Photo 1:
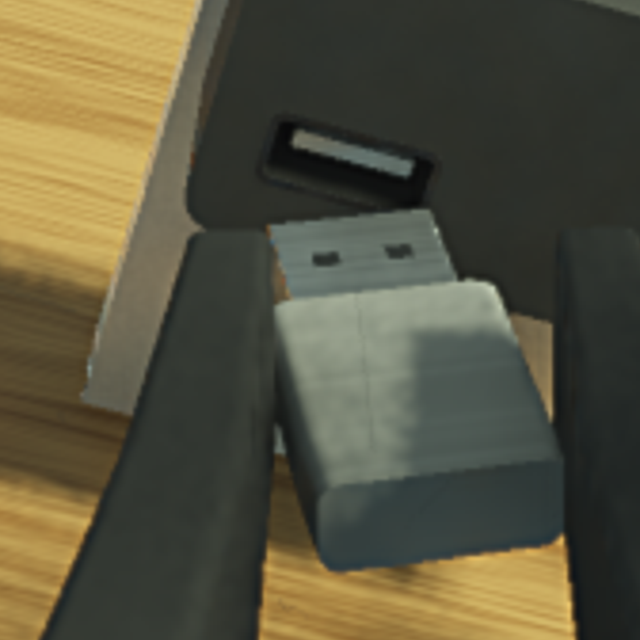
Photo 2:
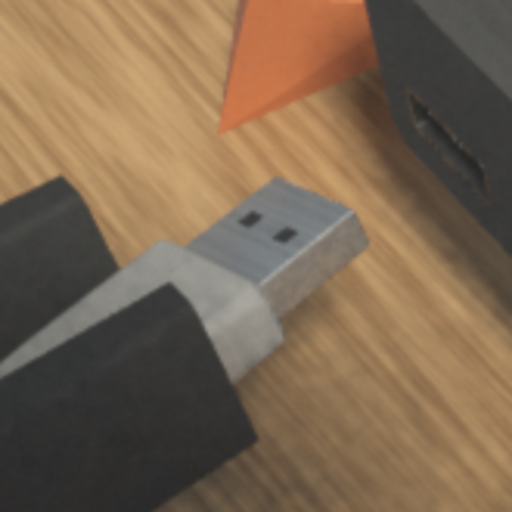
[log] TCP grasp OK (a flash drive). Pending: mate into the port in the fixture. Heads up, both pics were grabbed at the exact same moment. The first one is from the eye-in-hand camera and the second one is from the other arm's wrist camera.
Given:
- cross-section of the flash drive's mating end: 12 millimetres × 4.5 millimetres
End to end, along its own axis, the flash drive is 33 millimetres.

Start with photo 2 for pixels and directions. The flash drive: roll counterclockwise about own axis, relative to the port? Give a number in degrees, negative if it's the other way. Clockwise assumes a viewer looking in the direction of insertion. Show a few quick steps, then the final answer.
Across its tip, its midline runs from x=314, y=190 to x=332, y=227
Matched to the port, that would run from x=319, y=193 to x=327, y=224
So it's rolled about 18° counterclockwise
Answer: 18

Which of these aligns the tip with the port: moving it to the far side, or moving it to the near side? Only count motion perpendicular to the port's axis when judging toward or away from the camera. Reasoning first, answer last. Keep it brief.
Photo 2: tip at x=323, y=209, port at x=448, y=146
Photo 1: tip at x=349, y=241, port at x=349, y=168
Let g be the gap along the axis, d the offset away from photo 2's camera, and s the offset downward in photo 2
s ≈ -0.6 mm
In photo 2 it looks 12.9 mm out along the axis: 0.96 g + 0.28 d = 12.9
In photo 1 it looks 0.2 mm across the axis (right is positive): -0.81 d + 0.59 s = 0.2
Solving: g = 13.6 mm, d = -0.7 mm
Answer: Far side

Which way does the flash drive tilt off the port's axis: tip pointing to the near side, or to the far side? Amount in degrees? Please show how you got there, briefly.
If it were straight, the flash drive would be seen about 77° from end-on
It's seen about 70° from end-on
Its back end leans 77 - 70 = 7° to the near side, so its tip points to the far side
Answer: Far side, 7 degrees

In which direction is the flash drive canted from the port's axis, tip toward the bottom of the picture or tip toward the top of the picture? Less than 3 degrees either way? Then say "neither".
Up
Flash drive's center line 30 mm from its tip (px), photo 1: x=433, y=485
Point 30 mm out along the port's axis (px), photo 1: x=340, y=371
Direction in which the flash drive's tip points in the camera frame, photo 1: [-0.19, -0.43, 0.88]
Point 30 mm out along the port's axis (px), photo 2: x=169, y=305
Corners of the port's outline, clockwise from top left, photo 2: x=408, y=89, x=482, y=167, x=489, y=203, x=416, y=125
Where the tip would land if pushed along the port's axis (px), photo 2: x=447, y=139
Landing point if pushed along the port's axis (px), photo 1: x=352, y=157
